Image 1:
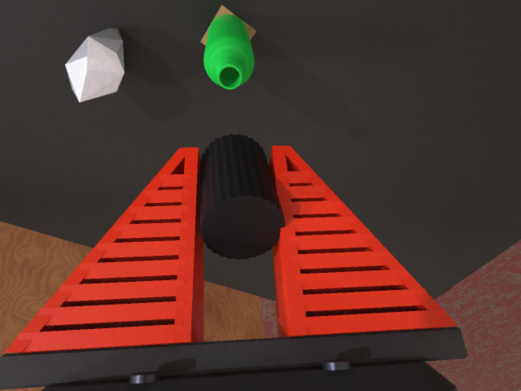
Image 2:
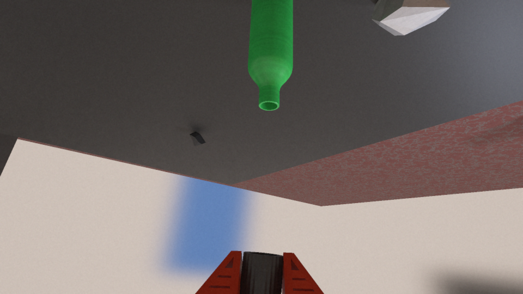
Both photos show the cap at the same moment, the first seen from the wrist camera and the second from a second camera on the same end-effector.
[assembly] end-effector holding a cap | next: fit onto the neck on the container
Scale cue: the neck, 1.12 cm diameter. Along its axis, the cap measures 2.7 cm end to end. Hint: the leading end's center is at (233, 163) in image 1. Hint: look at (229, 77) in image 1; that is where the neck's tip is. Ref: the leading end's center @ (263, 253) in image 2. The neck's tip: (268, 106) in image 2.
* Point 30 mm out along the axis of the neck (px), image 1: (230, 102)
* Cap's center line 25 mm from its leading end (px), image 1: (242, 222)
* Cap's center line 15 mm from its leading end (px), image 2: (260, 290)
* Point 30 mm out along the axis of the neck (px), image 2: (267, 159)
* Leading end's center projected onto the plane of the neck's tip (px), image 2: (268, 106)
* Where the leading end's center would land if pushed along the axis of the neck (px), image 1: (230, 77)
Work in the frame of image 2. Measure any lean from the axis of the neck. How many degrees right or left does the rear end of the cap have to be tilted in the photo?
3° right.
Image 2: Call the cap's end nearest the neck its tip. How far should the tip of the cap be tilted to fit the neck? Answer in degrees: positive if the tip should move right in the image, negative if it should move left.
-3°
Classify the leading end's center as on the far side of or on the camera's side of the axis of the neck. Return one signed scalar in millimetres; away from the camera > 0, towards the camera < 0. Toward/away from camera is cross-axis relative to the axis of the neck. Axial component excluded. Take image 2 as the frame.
0.0
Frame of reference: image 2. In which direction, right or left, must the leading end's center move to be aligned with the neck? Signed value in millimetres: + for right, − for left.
0.2
